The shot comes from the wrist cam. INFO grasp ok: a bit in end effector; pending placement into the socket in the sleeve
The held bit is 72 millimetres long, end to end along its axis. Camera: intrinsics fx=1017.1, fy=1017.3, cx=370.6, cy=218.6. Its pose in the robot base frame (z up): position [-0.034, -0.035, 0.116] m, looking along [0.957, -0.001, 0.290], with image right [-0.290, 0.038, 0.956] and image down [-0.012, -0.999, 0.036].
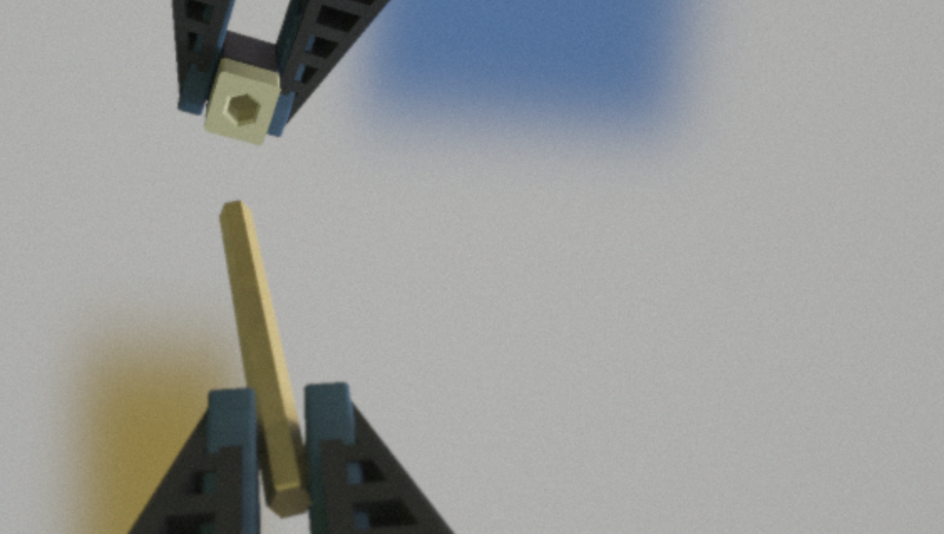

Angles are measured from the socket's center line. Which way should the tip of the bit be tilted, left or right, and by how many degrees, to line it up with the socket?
Right, 5 degrees

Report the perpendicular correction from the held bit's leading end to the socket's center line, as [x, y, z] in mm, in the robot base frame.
[-1.9, 3.3, 0.6]

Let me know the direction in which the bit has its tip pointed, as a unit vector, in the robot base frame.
[0.90, 0.44, 0.04]

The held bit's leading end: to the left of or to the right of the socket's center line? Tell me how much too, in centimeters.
Left, 0.10 cm

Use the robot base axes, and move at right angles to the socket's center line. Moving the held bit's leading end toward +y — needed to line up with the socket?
Yes

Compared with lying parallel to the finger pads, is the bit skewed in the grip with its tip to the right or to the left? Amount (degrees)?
Left, 6°

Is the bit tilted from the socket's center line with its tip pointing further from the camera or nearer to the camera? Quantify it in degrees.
Further, 2°

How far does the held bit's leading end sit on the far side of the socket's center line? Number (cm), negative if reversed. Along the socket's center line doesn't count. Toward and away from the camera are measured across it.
0.38

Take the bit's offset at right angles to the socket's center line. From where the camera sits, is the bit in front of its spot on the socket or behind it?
behind

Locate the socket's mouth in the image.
x=241, y=109

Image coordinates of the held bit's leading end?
x=234, y=212

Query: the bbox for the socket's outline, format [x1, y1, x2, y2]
[226, 95, 256, 123]

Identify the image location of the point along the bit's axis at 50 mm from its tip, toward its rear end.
x=268, y=385

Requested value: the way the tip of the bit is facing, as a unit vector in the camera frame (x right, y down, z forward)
[-0.20, -0.45, 0.87]

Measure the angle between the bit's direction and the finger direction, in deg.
6°

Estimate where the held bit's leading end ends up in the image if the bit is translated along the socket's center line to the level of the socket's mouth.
x=236, y=126

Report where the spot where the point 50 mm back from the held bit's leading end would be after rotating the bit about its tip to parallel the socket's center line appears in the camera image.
x=230, y=399
